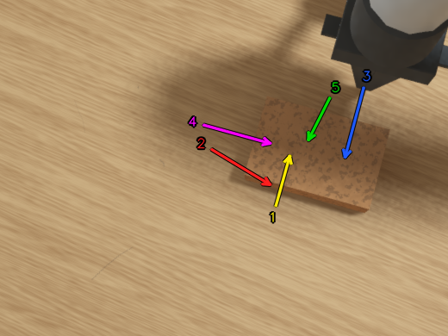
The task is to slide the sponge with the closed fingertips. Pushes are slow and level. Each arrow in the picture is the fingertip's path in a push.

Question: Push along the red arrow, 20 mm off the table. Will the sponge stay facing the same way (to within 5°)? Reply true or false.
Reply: false
